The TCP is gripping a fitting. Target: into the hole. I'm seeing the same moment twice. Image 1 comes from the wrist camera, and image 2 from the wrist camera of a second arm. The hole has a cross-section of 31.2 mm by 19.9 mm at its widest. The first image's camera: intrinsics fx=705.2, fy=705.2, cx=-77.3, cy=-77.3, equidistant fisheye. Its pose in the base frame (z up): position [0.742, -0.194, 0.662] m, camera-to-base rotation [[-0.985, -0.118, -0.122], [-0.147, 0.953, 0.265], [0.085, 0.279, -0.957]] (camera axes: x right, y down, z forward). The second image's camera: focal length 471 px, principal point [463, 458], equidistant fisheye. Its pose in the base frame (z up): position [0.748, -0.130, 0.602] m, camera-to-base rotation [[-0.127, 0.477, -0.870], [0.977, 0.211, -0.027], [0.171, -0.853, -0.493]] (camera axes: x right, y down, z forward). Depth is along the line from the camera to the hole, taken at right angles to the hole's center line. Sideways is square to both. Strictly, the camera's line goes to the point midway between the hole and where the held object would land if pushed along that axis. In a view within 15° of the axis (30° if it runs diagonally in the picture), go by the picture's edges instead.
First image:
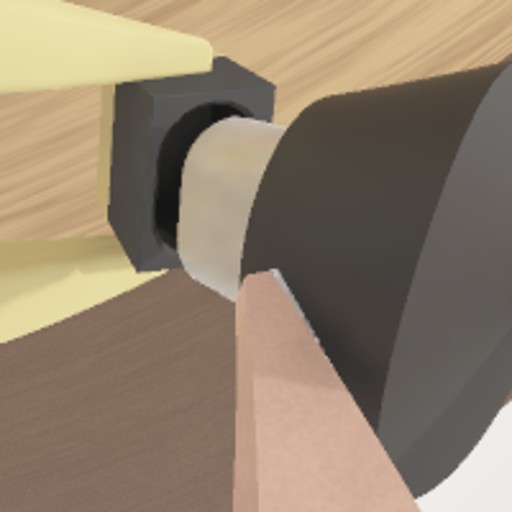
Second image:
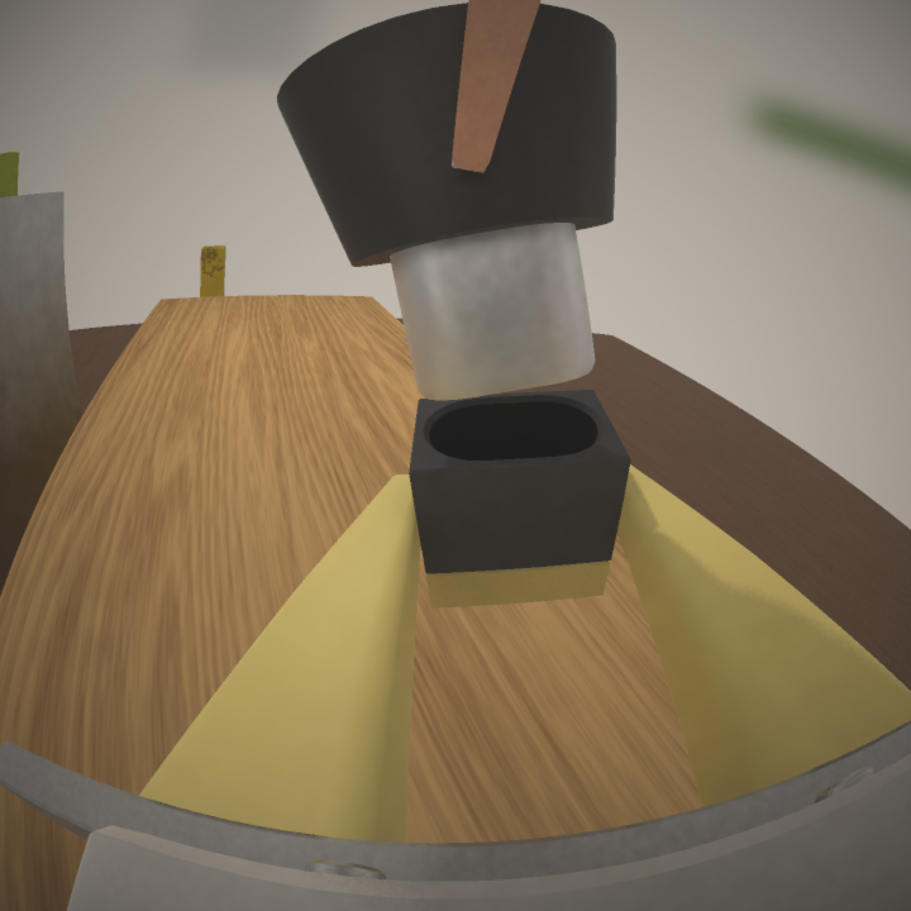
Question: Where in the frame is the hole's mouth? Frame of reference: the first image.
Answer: [208, 184]
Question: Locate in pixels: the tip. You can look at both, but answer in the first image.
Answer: [221, 199]
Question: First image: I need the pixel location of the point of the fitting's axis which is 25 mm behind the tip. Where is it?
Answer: [321, 239]
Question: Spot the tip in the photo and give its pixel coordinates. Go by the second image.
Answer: [507, 379]
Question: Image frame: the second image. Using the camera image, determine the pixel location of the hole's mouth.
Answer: [514, 424]
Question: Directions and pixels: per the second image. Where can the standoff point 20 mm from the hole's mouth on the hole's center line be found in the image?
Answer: [512, 318]
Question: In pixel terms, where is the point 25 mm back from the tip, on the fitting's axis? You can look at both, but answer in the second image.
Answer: [480, 232]
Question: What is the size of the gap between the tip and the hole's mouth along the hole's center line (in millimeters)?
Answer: 9.8
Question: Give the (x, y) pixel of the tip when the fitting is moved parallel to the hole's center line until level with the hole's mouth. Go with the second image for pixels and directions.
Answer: [507, 429]
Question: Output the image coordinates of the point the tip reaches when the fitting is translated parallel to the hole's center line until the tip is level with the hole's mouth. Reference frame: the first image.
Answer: [201, 178]
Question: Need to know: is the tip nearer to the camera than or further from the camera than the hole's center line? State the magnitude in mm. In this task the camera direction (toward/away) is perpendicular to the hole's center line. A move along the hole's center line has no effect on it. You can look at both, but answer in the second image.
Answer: 1.7 mm nearer
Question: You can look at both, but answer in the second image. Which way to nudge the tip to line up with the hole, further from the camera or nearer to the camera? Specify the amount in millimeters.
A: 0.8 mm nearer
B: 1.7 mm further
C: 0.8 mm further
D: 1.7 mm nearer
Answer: B
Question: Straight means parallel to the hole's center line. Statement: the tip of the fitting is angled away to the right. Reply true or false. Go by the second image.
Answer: true
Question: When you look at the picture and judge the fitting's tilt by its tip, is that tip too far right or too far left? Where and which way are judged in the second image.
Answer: The tip is too far right.
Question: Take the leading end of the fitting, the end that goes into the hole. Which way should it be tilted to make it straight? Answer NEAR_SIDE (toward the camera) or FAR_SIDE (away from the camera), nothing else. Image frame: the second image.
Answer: FAR_SIDE
